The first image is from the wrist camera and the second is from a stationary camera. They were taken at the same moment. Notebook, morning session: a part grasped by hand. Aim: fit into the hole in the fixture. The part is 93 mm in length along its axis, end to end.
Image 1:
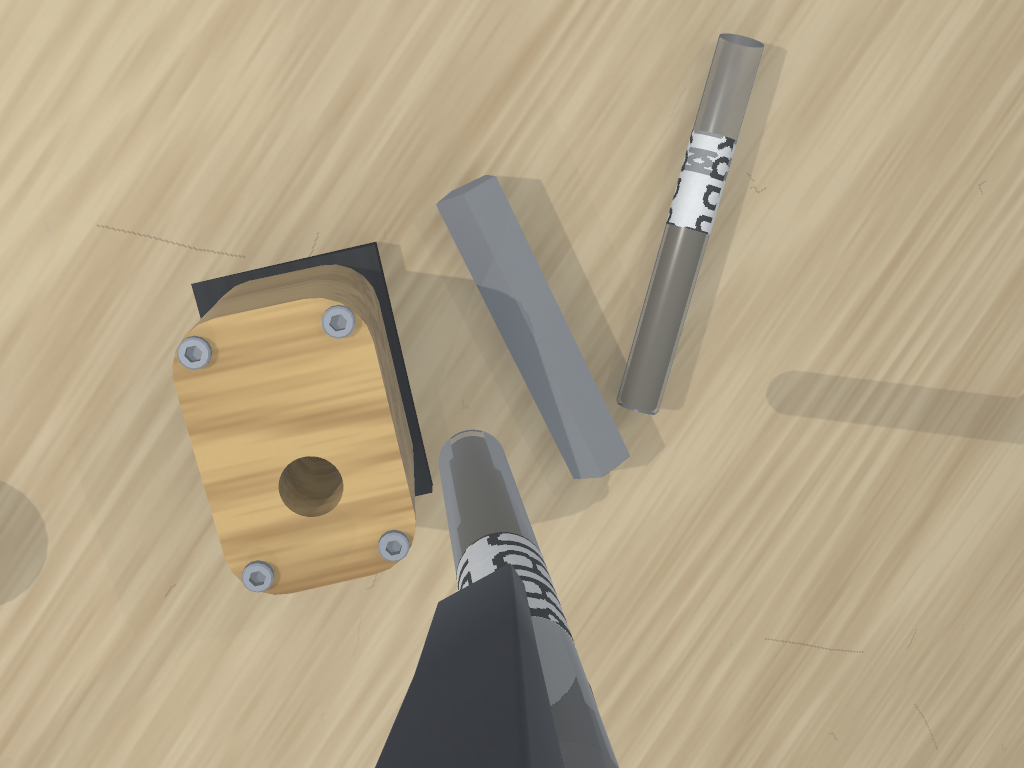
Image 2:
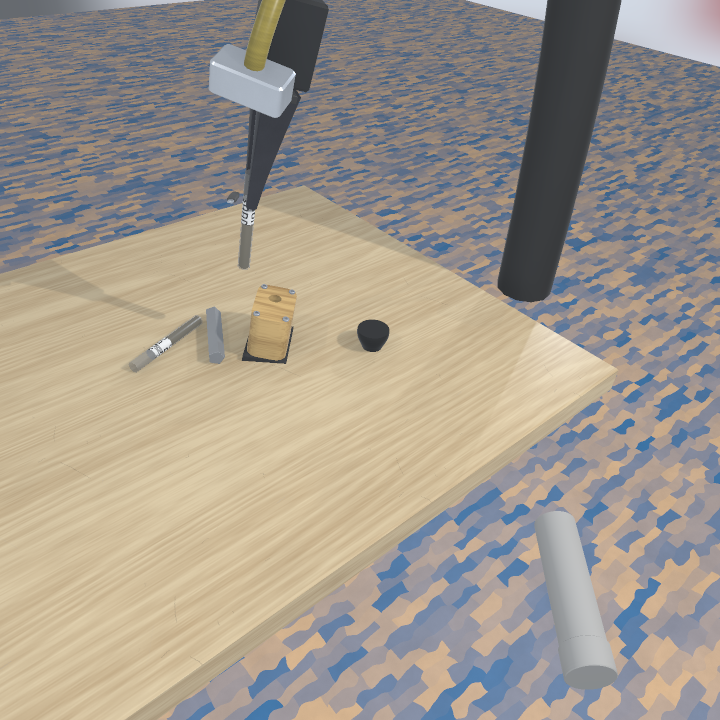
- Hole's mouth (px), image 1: [311, 486]
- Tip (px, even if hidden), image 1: [471, 460]
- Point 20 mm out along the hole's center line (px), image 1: [302, 523]
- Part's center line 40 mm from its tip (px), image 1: [496, 553]
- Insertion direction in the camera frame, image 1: [-0.10, -0.24, 0.97]
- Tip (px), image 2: [243, 267]
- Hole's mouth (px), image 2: [275, 298]
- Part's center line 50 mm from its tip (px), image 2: [247, 218]
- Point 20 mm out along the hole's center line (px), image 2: [277, 281]
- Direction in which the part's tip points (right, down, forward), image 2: [-0.18, 0.76, 0.62]
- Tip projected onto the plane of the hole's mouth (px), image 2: [240, 297]
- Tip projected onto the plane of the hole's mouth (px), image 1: [460, 405]
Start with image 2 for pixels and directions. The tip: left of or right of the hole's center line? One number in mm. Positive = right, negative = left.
-33.0
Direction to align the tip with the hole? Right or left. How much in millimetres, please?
Right, 33.0 mm
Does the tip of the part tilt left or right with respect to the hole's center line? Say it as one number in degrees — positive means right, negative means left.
1
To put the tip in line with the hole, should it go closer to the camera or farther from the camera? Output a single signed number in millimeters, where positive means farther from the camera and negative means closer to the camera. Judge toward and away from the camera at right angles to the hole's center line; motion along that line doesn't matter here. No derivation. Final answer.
6.7
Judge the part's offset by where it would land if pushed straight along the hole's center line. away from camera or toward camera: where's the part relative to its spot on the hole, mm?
toward camera, 6.7 mm
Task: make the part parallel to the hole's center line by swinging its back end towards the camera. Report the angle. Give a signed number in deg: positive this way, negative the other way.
0
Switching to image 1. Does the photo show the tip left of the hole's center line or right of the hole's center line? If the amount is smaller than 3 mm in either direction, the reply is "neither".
Right
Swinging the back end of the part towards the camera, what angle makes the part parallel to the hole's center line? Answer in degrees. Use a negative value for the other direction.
0
